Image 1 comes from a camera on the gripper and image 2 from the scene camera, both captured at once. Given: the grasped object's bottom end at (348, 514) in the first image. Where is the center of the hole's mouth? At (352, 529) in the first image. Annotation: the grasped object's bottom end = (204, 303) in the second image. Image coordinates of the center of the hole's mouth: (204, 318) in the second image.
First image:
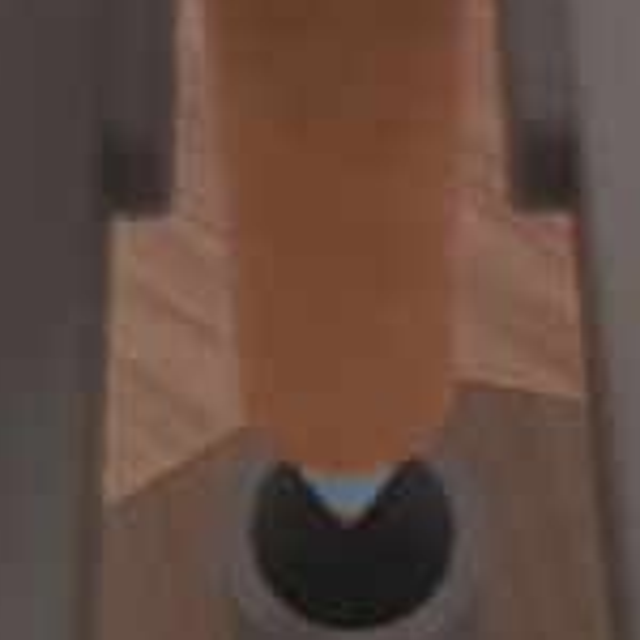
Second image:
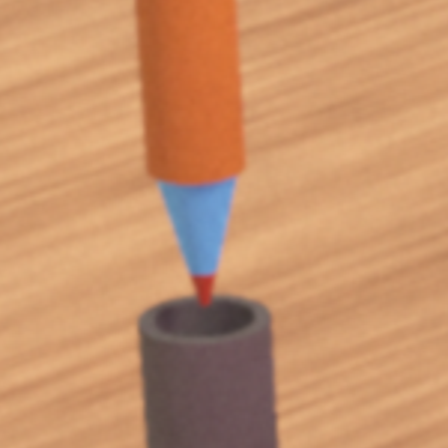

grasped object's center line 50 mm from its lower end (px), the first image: (336, 31)
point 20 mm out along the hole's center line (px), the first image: (347, 370)
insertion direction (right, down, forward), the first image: [0.06, 0.68, 0.73]
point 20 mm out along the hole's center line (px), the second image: (194, 165)
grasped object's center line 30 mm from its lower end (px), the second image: (190, 71)
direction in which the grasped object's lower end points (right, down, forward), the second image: [0.01, 0.91, 0.41]
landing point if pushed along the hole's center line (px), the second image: (205, 317)
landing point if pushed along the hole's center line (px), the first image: (348, 527)

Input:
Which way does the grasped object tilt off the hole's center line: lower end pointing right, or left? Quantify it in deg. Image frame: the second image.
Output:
right, 0.1 degrees

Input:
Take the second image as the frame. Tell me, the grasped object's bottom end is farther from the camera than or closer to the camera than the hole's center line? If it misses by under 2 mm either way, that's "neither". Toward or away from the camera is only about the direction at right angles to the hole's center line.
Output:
neither

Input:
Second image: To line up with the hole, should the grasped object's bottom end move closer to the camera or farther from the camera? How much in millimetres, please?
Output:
closer, 0.2 mm

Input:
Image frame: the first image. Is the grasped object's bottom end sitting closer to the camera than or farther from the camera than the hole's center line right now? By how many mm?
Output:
farther, 0.1 mm
